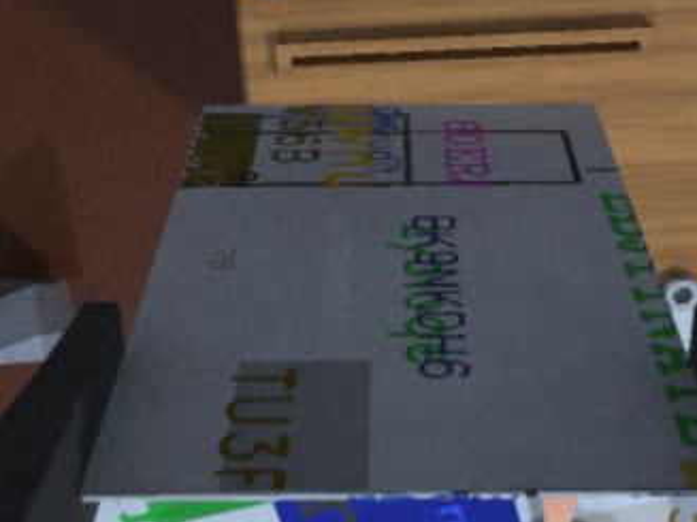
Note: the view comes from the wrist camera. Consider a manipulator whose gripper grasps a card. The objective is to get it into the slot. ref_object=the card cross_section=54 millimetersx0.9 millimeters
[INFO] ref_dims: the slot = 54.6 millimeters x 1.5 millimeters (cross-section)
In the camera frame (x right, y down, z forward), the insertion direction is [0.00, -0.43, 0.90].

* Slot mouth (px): (464, 53)
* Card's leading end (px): (399, 106)
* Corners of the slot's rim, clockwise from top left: (295, 56), (634, 41), (634, 50), (296, 66)
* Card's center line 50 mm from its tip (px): (403, 282)
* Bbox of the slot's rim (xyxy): [295, 41, 634, 66]
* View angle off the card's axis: 22°
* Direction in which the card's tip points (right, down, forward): [-0.01, -0.45, 0.89]
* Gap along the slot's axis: 26.5 mm
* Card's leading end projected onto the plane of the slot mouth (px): (400, 48)
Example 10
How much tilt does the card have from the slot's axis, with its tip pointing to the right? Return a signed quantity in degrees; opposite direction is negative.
-1
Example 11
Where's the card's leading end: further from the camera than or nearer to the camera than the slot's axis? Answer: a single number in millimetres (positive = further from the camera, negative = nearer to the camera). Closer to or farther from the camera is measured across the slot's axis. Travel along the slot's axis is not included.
-1.4
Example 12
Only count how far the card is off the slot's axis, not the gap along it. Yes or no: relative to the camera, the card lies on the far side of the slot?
No
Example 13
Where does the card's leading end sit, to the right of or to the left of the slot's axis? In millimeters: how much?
Left, 10.0 mm
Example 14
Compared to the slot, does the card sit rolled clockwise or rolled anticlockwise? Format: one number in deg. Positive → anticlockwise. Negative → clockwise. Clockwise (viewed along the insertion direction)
-3
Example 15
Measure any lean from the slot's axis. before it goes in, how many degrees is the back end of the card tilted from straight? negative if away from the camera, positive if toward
-2°
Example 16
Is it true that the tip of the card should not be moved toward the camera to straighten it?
Yes
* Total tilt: 2°
